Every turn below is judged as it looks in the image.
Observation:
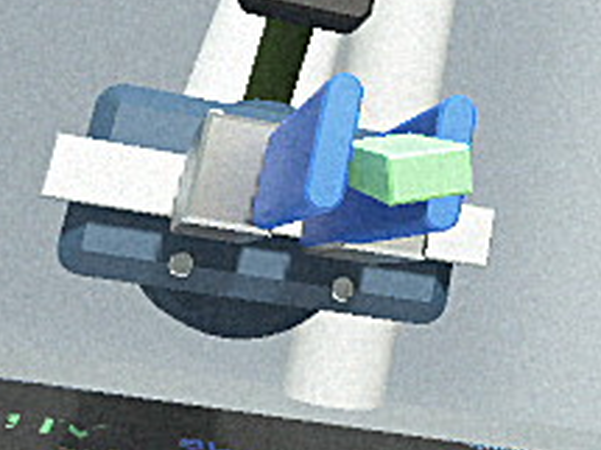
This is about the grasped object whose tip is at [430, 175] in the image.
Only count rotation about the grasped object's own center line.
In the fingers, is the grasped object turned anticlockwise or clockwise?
anticlockwise
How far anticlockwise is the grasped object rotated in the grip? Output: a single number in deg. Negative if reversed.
17
